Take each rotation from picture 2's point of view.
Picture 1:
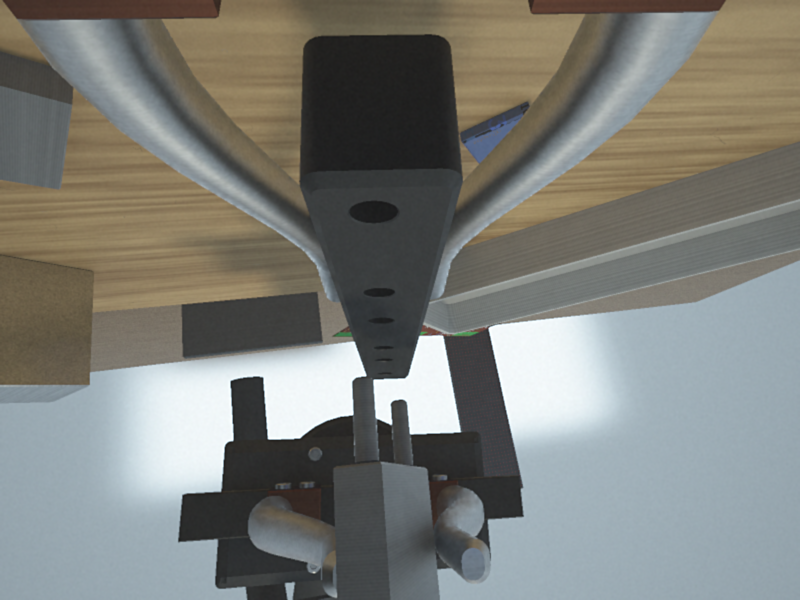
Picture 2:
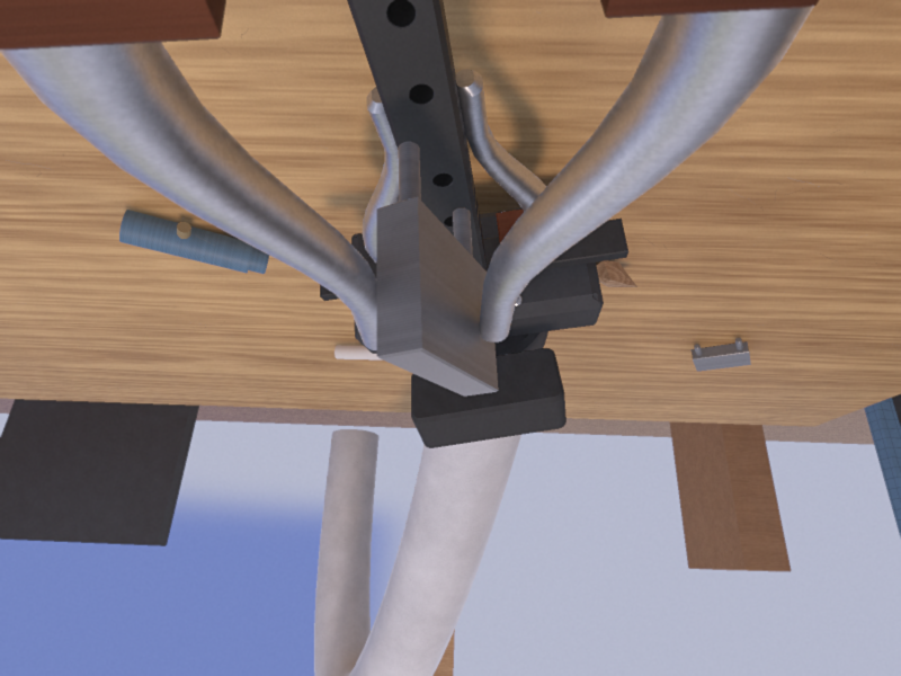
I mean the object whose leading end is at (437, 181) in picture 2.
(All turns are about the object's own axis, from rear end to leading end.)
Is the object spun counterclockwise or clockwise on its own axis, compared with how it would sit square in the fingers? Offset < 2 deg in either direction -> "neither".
counterclockwise

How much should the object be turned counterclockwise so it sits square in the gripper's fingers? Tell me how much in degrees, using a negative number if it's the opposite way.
-24
